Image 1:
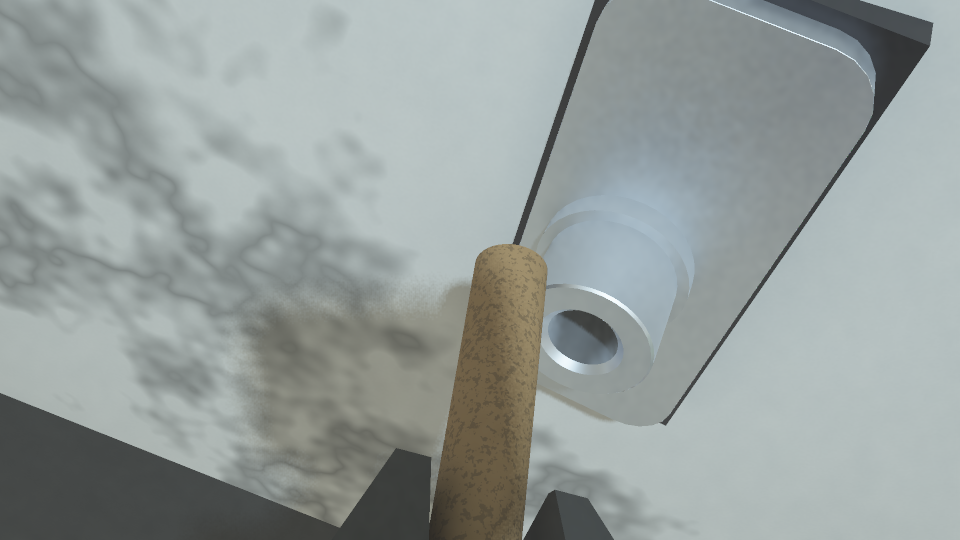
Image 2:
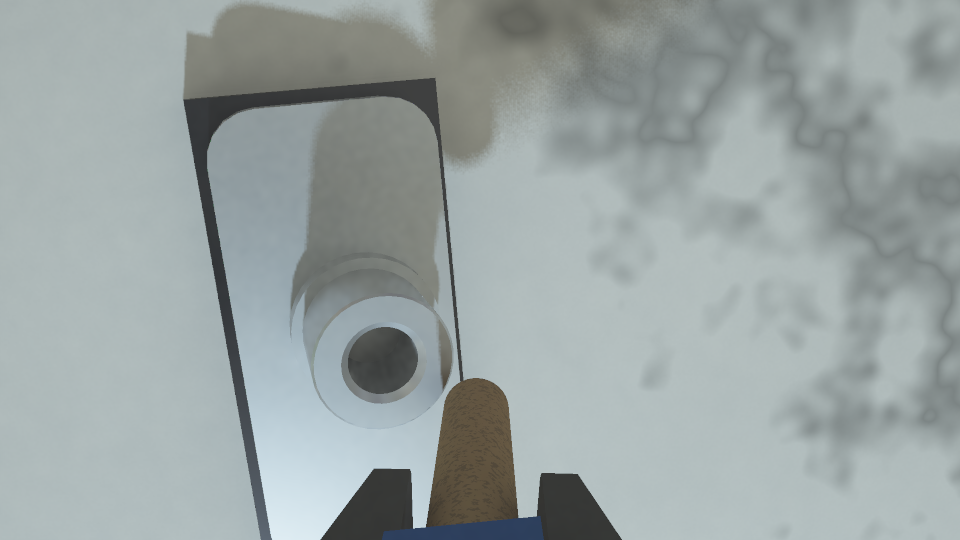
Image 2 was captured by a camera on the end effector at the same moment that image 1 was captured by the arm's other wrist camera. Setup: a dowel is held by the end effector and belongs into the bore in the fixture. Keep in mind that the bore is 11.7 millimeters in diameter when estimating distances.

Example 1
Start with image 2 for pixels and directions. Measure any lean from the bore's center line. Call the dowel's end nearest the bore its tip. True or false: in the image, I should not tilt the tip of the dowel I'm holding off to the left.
False
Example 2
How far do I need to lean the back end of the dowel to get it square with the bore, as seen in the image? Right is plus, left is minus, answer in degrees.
17°
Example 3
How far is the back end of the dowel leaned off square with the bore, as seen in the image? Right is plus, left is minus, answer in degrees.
-17°
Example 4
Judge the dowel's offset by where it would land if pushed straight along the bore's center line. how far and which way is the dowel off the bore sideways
15 mm right
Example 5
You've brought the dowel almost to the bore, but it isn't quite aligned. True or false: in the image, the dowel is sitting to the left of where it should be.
False
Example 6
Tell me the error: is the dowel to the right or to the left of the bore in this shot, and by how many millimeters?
To the right, 15 millimeters
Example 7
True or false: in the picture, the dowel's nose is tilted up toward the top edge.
False
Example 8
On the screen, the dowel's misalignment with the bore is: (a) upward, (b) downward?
(b) downward
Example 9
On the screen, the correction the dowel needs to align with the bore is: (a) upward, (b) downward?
(a) upward
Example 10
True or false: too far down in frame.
True
